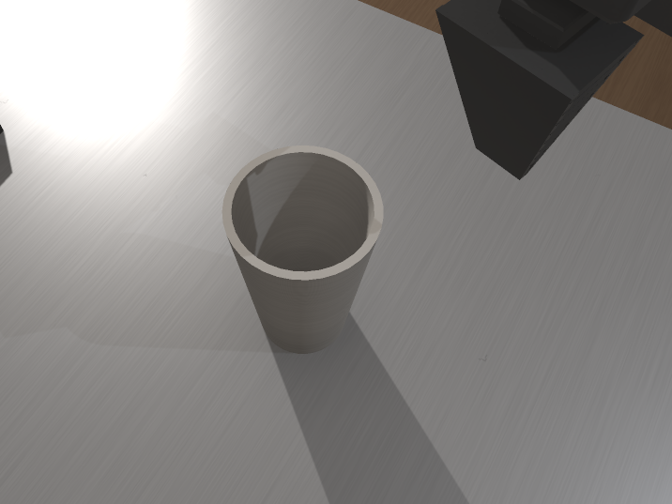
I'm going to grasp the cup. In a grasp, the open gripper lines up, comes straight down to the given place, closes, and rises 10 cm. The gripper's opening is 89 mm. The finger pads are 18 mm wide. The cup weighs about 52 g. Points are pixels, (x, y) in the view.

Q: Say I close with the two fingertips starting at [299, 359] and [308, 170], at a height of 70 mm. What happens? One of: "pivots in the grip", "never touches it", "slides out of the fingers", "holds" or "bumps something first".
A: holds
